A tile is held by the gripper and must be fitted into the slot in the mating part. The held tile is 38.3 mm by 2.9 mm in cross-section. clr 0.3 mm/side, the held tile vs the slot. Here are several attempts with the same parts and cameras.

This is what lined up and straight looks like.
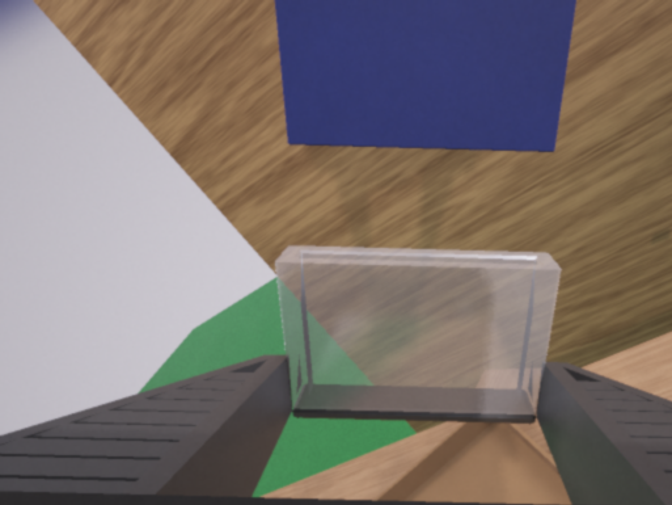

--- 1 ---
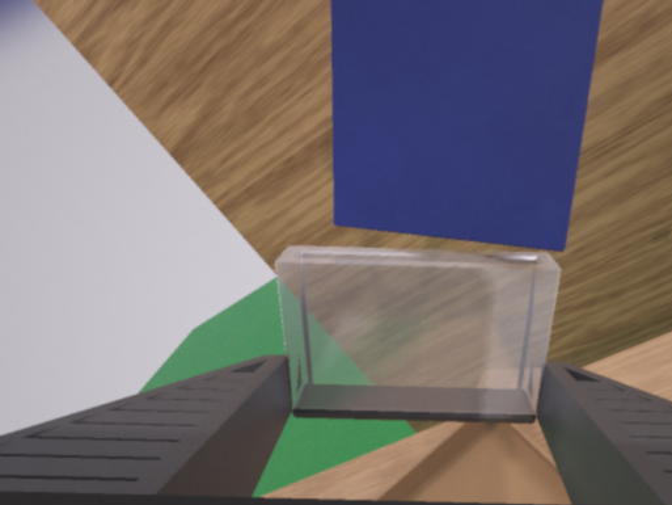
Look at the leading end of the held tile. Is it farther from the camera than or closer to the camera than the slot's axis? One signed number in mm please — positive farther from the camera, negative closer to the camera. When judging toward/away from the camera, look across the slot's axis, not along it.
0.6
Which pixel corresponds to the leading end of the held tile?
x=440, y=236
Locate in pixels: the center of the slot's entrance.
x=418, y=257

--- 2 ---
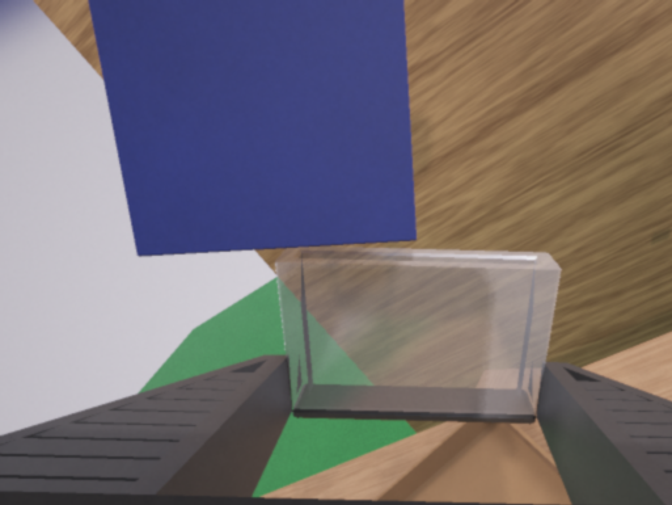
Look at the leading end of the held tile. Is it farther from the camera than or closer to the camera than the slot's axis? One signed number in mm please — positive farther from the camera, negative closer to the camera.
-5.5
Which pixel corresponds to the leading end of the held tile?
x=281, y=247
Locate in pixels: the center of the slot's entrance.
x=418, y=257

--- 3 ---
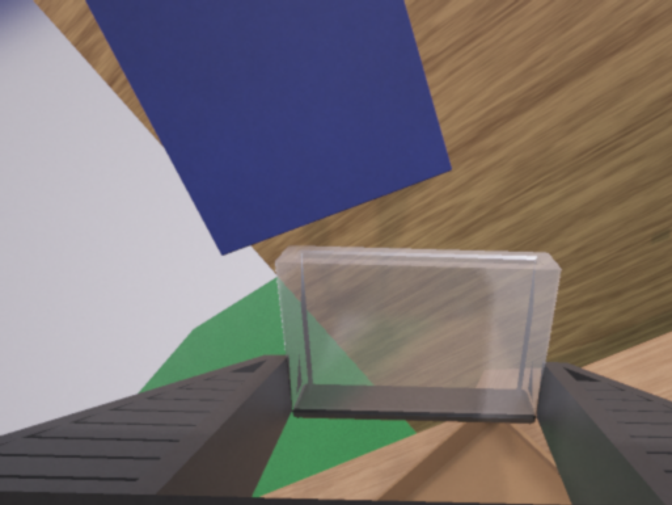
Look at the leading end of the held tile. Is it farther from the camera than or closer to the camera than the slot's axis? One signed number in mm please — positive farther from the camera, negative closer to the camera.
2.7
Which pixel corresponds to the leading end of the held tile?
x=338, y=211
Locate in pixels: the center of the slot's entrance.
x=418, y=257

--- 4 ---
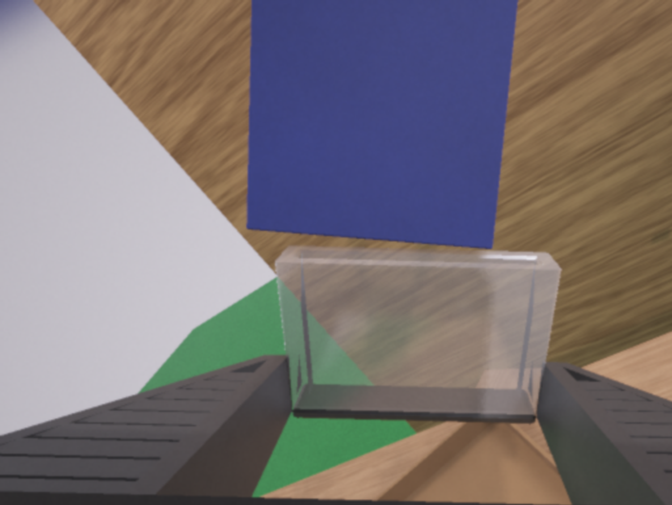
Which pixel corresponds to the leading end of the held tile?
x=372, y=239
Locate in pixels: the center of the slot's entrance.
x=418, y=257

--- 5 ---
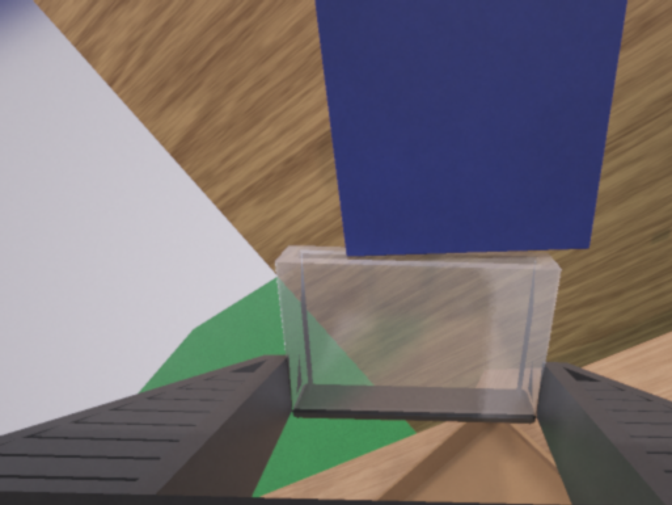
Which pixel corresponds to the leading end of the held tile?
x=466, y=250
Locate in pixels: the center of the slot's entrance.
x=418, y=257

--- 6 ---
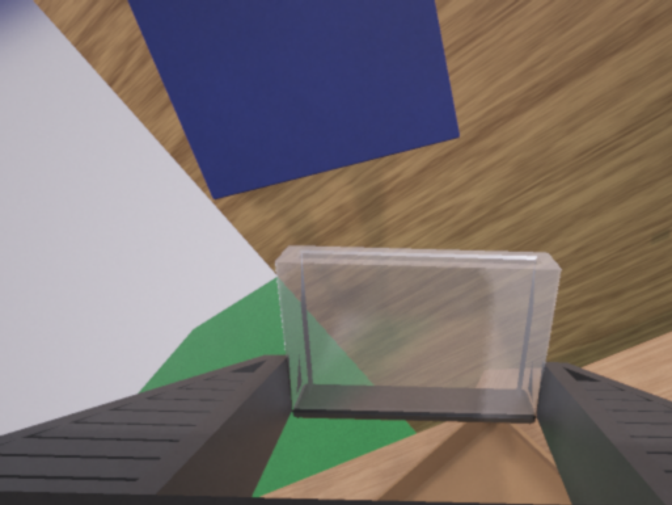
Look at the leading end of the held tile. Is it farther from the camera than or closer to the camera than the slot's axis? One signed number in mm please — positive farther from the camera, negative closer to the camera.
1.7
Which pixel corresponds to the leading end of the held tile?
x=334, y=168
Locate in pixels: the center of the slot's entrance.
x=418, y=257

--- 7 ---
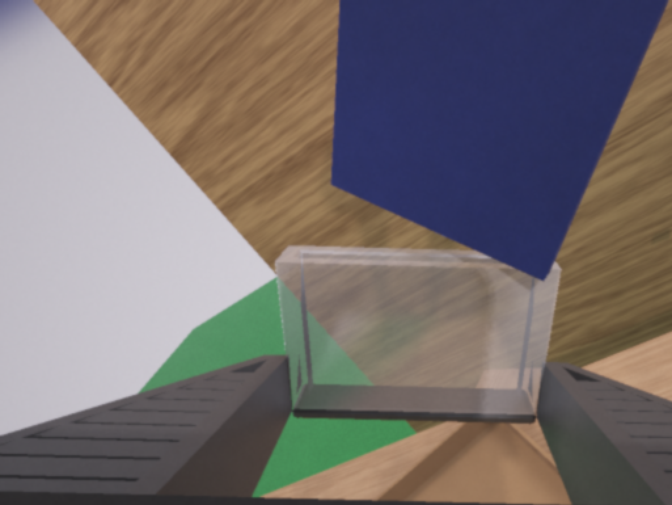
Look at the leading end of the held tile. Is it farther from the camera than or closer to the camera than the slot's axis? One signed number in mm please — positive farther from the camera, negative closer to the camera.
-0.3
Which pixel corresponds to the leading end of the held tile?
x=432, y=226
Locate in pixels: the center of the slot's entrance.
x=418, y=257
